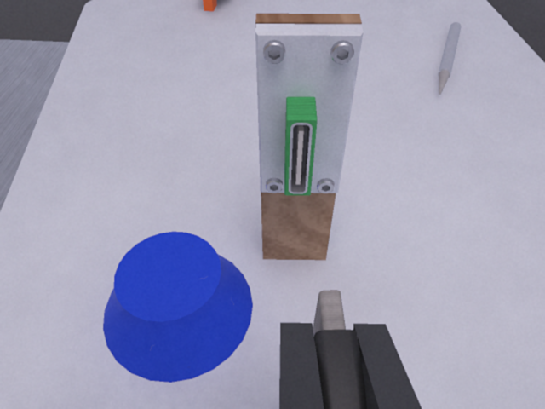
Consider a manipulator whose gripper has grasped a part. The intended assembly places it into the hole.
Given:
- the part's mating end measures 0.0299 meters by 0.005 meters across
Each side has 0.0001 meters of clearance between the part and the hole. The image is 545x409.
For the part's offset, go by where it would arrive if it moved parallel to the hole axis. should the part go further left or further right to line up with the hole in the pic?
further left
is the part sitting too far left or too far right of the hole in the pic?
too far right
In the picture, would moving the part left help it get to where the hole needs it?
Yes
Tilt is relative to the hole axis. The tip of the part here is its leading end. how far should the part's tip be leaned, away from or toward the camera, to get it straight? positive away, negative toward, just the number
+4°
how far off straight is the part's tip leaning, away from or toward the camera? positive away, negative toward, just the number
-4°
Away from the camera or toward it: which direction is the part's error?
Away from the camera.
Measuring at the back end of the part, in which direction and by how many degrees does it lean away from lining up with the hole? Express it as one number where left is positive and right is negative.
-2°
